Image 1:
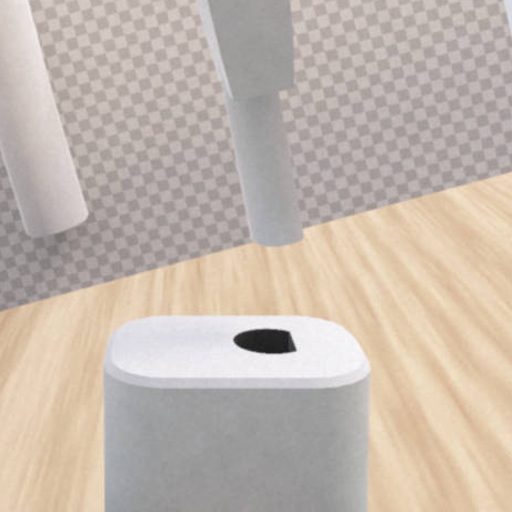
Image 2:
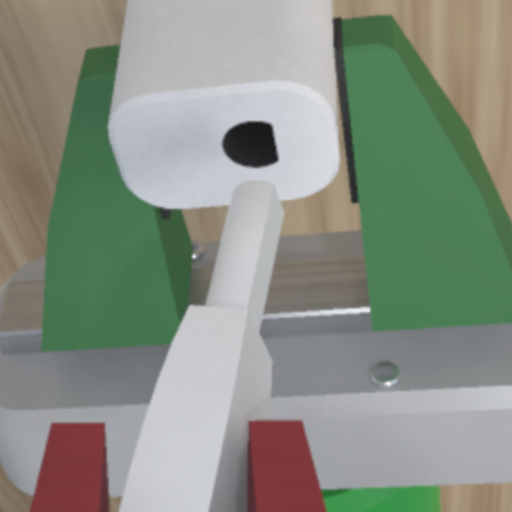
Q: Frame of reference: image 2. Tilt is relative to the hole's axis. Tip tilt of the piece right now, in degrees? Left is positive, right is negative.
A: -10°
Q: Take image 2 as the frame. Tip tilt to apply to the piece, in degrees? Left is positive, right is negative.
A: +10°
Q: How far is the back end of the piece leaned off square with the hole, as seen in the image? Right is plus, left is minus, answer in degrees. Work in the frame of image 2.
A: -10°
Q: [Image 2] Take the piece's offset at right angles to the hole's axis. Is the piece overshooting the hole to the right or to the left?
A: right
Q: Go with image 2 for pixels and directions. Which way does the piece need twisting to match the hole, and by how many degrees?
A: Clockwise, 4°
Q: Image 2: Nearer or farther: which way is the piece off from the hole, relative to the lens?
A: Nearer
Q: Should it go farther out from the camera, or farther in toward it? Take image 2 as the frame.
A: Farther out from the camera, 2.8 mm.
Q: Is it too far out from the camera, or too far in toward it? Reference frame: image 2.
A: Too far in toward the camera, 2.8 mm.
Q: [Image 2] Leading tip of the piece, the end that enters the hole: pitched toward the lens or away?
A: Toward the lens
